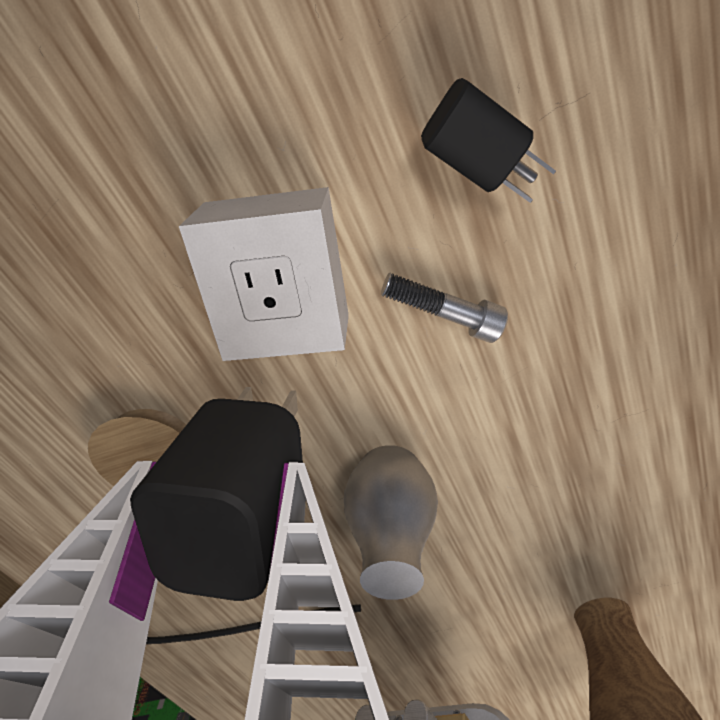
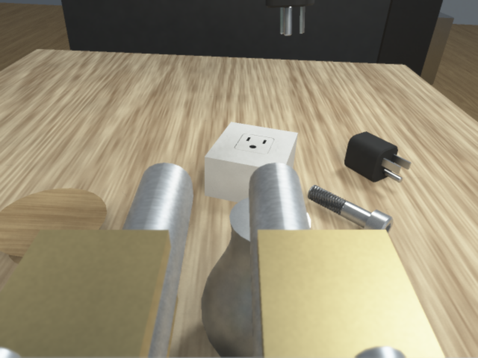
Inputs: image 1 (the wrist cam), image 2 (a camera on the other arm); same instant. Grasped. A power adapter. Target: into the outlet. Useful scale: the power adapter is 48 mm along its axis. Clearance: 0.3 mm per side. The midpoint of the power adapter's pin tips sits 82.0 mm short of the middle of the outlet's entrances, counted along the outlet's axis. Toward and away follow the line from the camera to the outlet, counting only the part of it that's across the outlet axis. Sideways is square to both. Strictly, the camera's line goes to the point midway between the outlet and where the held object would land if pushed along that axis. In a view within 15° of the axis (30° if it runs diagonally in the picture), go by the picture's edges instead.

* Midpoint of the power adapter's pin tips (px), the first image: (274, 413)
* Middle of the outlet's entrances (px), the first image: (266, 289)
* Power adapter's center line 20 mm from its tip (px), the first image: (248, 458)
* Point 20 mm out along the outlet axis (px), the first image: (256, 312)
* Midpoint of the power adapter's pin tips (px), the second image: (290, 34)
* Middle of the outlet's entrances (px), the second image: (254, 143)
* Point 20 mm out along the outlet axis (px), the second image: (256, 119)
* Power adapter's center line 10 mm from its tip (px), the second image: (290, 17)
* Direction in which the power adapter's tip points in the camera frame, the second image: [0.04, 0.91, 0.42]
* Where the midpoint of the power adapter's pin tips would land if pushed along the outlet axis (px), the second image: (277, 148)
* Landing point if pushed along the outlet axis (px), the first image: (309, 288)

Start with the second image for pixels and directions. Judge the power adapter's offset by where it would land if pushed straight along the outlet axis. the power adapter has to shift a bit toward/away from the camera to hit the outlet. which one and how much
away, 4.8 mm

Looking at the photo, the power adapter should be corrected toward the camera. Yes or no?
No

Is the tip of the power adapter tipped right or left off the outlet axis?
Right

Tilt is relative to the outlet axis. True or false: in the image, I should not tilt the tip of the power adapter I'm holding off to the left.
False

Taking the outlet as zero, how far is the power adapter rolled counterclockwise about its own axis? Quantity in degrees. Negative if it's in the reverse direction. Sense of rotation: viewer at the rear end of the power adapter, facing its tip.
-6.0

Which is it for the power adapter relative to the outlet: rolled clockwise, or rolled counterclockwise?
Clockwise

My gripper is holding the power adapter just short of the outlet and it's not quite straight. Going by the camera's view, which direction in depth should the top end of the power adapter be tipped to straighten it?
Toward the camera

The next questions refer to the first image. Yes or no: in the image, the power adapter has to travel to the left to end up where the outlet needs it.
Yes

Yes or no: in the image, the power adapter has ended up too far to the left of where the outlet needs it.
No

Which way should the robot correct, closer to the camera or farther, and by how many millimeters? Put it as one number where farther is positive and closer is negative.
+7.6 mm

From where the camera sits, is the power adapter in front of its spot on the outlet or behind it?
in front
